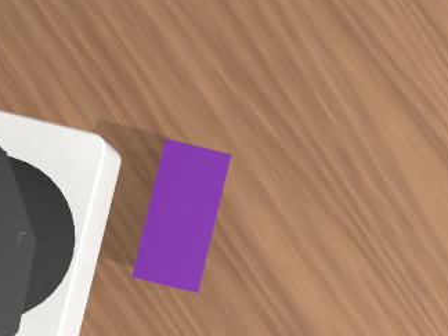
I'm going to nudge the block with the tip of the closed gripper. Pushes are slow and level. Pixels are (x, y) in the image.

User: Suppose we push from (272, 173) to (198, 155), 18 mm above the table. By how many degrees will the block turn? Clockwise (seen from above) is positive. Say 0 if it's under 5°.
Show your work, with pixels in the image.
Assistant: In the image, it goes mostly left.
The center of mass is at (182, 215).
The push's line passes above the center of mass.
Pushing left, above the center of mass, turns it counterclockwise.
Answer: -31
